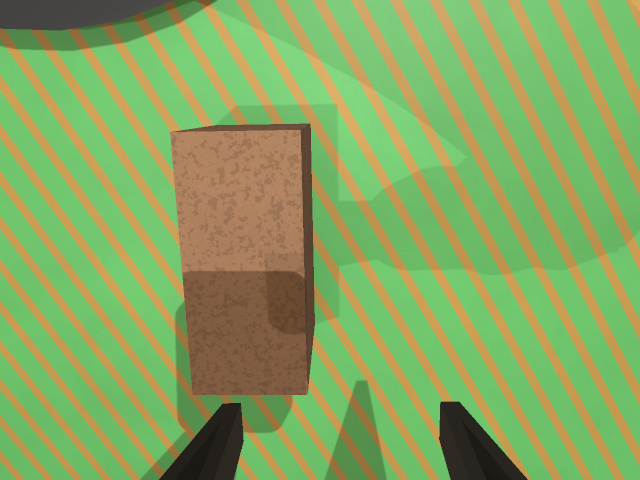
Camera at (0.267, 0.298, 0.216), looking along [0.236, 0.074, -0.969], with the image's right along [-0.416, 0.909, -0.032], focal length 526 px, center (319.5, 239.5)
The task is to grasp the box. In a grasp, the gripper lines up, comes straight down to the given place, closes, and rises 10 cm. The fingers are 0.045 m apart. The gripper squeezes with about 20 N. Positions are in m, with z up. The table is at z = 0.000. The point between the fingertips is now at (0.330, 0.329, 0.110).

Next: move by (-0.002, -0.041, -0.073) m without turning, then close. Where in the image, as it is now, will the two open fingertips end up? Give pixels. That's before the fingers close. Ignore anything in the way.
(173, 254) and (299, 252)

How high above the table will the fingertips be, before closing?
0.037 m

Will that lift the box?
No.
